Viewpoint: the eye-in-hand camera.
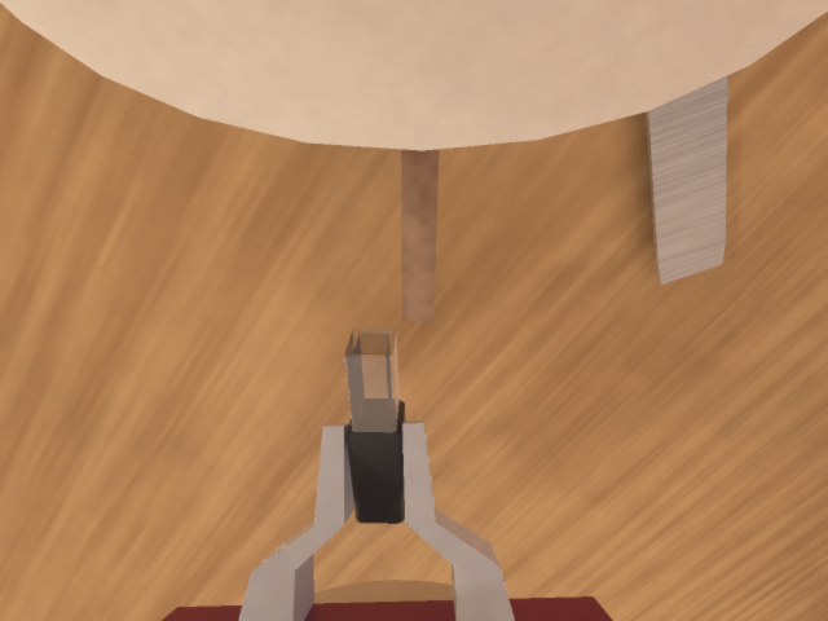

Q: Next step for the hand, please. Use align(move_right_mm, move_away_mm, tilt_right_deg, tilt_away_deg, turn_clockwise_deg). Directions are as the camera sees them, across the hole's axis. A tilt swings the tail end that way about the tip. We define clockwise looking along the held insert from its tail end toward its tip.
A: align(-10.9, 1.8, -1, 0, -1)
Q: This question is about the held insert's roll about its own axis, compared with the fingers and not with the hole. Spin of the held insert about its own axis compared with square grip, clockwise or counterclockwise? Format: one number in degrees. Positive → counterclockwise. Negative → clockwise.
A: -2
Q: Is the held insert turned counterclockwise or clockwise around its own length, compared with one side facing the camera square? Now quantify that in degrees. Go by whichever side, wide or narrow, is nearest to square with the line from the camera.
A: 2° clockwise
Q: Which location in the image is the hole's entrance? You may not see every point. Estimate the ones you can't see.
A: (371, 341)
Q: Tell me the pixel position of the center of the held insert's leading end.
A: (418, 312)
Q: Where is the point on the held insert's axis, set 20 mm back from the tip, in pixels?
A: (419, 223)
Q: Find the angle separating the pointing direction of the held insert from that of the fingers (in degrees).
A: 53
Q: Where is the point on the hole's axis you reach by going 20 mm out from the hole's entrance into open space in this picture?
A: (366, 259)
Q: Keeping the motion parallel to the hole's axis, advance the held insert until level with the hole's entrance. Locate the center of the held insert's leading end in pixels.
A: (419, 343)
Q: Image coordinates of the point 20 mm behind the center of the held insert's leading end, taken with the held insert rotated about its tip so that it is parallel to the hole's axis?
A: (417, 223)
